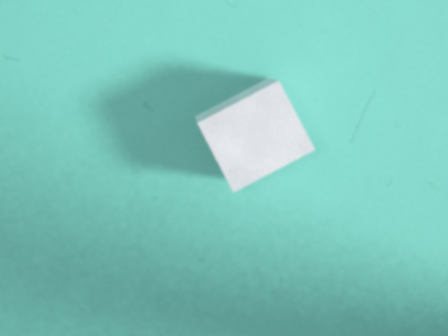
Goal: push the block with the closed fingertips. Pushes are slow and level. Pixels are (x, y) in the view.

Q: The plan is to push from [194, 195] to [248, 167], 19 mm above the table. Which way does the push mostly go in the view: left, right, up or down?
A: right

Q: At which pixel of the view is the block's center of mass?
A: [252, 132]

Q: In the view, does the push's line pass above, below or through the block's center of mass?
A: Below it

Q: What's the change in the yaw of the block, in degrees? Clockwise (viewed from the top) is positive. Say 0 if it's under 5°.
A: -14
